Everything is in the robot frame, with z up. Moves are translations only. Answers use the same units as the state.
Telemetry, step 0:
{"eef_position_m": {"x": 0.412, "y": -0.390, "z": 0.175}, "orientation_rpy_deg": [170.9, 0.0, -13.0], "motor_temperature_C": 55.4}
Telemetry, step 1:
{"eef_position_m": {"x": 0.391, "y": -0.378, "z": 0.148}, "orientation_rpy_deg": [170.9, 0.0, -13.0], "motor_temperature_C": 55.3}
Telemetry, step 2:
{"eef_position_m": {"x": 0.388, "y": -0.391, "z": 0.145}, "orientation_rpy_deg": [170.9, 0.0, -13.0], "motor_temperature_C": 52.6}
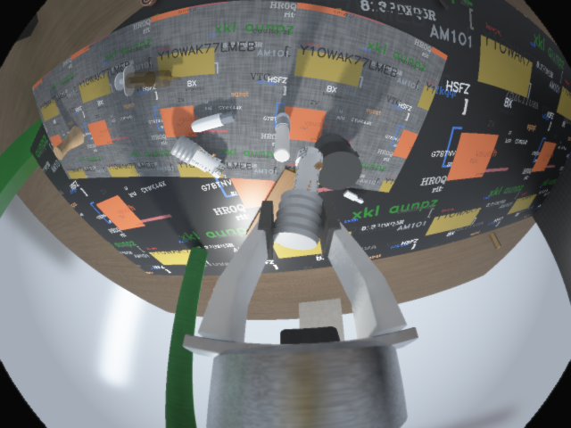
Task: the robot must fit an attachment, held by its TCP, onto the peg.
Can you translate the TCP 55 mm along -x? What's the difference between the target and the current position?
{"x": -0.055, "y": 0.000, "z": 0.000}
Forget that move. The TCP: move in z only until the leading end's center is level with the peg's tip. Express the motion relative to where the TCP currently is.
{"x": 0.000, "y": 0.000, "z": -0.005}
